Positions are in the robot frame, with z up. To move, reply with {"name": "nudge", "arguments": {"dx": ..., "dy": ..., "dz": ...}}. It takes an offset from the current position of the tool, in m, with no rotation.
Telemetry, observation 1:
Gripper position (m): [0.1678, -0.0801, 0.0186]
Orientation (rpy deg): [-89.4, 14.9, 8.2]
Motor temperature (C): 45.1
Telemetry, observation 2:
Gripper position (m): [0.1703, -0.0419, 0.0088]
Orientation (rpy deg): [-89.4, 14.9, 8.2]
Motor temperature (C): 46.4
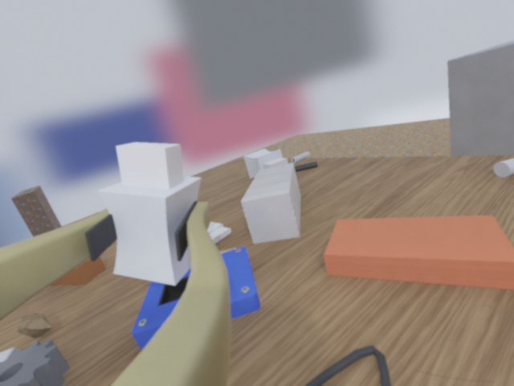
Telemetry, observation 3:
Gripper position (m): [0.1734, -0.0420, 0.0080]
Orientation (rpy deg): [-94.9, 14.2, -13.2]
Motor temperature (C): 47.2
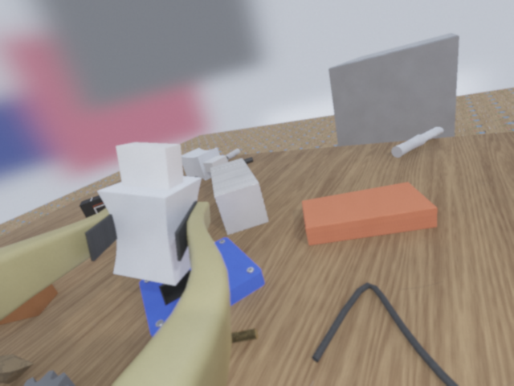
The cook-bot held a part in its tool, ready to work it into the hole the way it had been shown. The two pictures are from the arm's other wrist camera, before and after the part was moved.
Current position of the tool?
[0.1734, -0.0420, 0.0080]
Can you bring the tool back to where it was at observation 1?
{"name": "nudge", "arguments": {"dx": -0.0056, "dy": -0.0381, "dz": 0.0106}}
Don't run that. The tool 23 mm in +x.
{"name": "nudge", "arguments": {"dx": 0.0230, "dy": 0.0000, "dz": 0.0000}}
